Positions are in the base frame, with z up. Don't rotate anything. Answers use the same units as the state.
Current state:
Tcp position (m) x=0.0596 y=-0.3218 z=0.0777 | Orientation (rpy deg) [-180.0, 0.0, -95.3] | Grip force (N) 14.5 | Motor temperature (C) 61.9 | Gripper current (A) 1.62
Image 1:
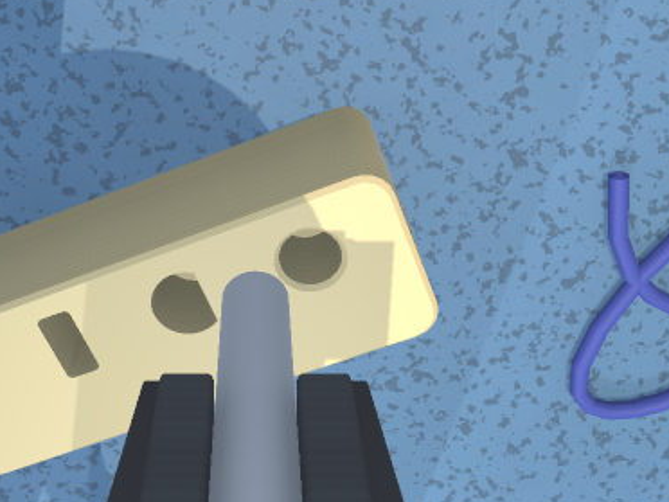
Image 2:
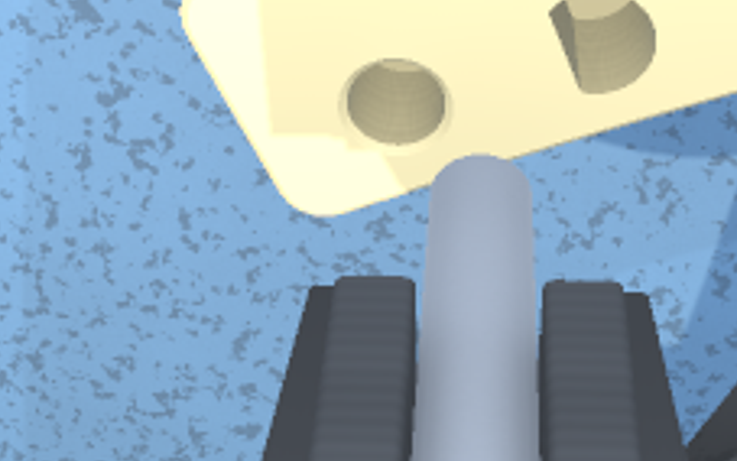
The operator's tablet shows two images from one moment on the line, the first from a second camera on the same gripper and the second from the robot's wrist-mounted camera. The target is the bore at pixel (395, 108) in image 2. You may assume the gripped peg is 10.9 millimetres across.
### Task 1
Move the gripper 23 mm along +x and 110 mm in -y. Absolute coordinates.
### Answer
x=0.0826 y=-0.4318 z=0.0777
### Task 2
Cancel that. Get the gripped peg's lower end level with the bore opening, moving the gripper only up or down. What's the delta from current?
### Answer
x=0.0000 y=0.0000 z=-0.0153
